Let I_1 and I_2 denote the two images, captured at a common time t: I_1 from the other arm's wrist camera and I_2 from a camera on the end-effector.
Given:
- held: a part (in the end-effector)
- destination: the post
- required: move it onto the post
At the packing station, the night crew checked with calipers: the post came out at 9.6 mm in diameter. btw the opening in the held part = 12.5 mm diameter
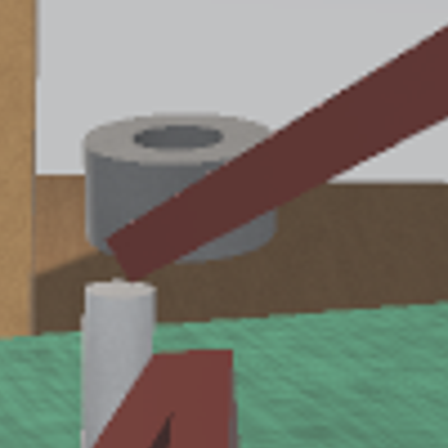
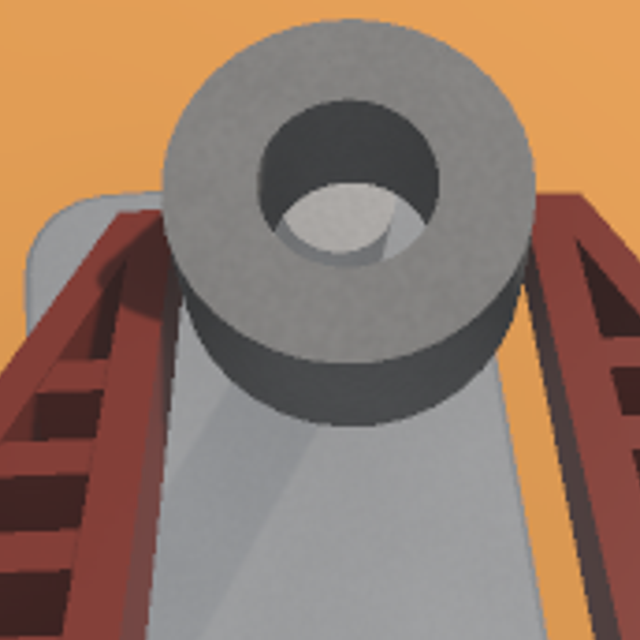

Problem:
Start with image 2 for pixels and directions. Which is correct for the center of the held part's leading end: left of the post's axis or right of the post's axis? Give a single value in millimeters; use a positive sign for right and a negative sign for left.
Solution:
2.0
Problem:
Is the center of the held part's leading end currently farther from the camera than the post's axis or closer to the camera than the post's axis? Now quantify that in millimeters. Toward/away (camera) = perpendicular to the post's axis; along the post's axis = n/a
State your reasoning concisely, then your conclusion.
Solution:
Image 2: lower end at [351, 259], post at [337, 197]
Image 1: lower end at [180, 233], post at [119, 289]
Let g be the gap along the axis, d the offset away from image 2's camera, and s the offset to the right in image 2
s ≈ 2.0 mm
In image 2 it looks -4.3 mm out along the axis: 0.42 g + 0.91 d - 0.02 s = -4.3
In image 1 it looks 7.6 mm out along the axis: 0.97 g + 0.15 d + 0.19 s = 7.6
Solving: g = 8.8 mm, d = -8.7 mm
=> closer, 8.7 mm
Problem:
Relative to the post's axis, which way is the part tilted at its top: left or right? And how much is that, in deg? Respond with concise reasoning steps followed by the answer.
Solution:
Lower end at [351, 259]
10 mm back along its center line: [348, 202]
If it were straight, that would be at [363, 202]
The difference has a component of 14.2 px left
At about 14.34 px/mm, that's 14.2 / 14.34 = 1.0 mm
Its top leans asin(1.0 / 10) = 6° that way, so its lower end points right
=> left, 6°
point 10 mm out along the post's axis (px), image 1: [121, 217]
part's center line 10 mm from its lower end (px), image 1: [179, 162]
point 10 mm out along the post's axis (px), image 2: [347, 142]
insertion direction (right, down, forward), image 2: [-0.07, 0.53, 0.85]
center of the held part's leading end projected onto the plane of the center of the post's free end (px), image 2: [342, 302]
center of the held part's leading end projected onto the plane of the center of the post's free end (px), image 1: [179, 296]
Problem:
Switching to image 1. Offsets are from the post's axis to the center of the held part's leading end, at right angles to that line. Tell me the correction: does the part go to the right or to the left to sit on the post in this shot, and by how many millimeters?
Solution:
To the left, 8.2 millimeters
